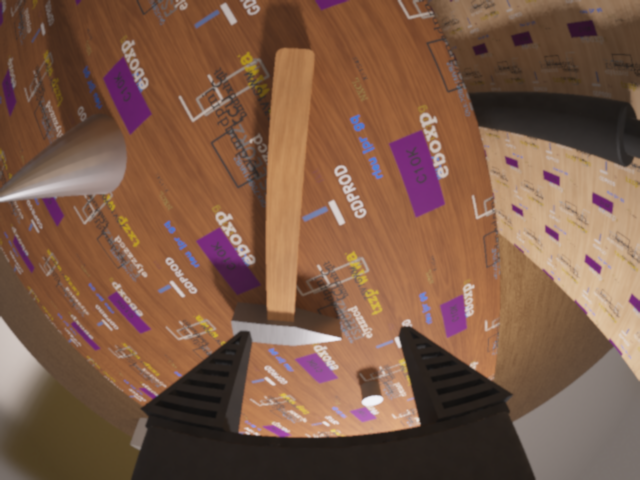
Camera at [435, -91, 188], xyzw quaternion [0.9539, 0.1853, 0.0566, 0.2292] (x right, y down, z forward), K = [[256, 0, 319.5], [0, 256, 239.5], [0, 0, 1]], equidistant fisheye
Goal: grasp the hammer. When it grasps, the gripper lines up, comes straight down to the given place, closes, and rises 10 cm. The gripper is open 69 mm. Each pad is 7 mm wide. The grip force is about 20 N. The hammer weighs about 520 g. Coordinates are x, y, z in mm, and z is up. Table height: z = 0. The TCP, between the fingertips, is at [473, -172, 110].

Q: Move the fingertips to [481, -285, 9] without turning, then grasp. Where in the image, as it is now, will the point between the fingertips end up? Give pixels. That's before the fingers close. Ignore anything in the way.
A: [285, 331]

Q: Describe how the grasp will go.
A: A finger hits the hammer on the way in.
